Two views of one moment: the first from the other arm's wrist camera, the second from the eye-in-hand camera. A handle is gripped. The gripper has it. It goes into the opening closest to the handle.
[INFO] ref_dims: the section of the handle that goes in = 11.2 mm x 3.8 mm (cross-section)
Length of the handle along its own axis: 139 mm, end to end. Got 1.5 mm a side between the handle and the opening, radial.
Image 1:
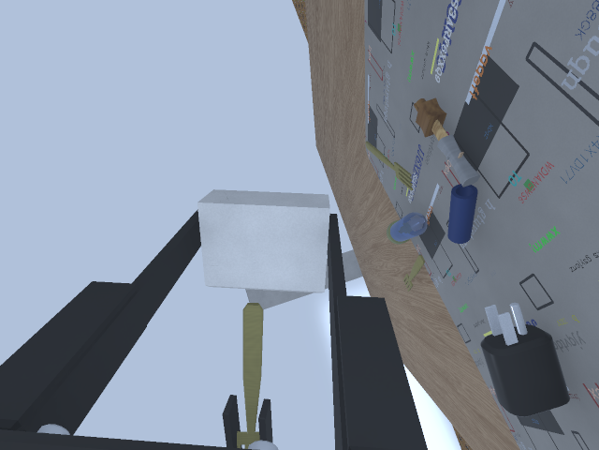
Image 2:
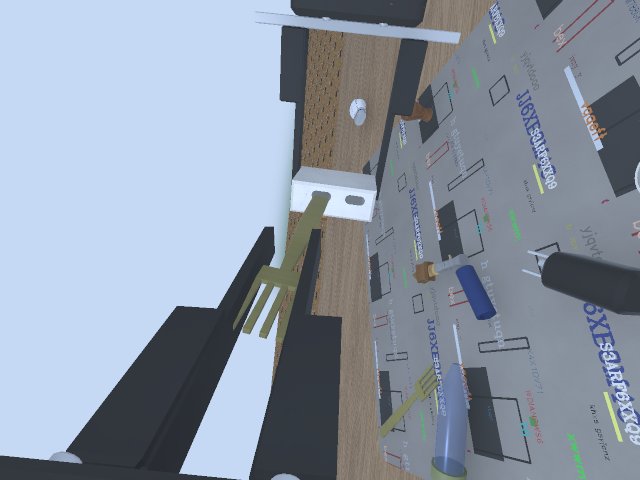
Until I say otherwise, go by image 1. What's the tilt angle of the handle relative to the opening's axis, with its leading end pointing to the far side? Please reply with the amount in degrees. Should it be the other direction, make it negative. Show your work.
Leading end at (253,304)
50 mm back along its center line: (252,374)
If it were straight, that would be at (255,374)
The difference has a component of 0.5 px to the far side
At about 1.34 px/mm, that's 0.5 / 1.34 = 0.4 mm
Its tail end leans asin(0.4 / 50) = 0° that way
Answer: 0

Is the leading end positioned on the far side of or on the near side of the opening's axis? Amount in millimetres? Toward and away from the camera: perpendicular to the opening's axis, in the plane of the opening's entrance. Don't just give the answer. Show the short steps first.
Image 1: leading end at (253,304), opening at (251,282)
Image 2: leading end at (321,197), opening at (321,195)
Let g be the gap along the axis, d the offset away from image 1's camera, and s the offset to the right in image 1
s ≈ 0.5 mm
In image 1 it looks 11.4 mm out along the axis: 0.85 g - 0.52 d = 11.4
In image 2 it looks 0.8 mm out along the axis: 0.32 g + 0.95 d - 0.02 s = 0.8
Solving: g = 11.6 mm, d = -3.0 mm
Answer: near side, 3.0 mm

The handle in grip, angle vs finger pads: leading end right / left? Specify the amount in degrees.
right, 4°

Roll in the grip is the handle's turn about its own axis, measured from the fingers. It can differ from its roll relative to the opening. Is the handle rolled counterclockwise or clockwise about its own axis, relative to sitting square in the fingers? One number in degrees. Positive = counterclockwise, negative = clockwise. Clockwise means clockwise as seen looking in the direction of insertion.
-10

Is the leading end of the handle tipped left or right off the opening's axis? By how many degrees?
right, 2°

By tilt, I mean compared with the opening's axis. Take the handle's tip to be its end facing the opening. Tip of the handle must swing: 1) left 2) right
1
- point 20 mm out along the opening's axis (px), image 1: (252,313)
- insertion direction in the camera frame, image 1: [0.03, -0.93, -0.36]
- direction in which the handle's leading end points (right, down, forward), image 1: [0.07, -0.93, -0.36]
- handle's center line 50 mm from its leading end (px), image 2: (307,224)
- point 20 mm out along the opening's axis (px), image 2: (317,205)
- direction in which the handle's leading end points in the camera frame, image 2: [0.15, -0.42, 0.89]
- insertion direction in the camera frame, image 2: [0.12, -0.43, 0.90]
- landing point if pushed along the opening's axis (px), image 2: (323,192)
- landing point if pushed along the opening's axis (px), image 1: (252,285)
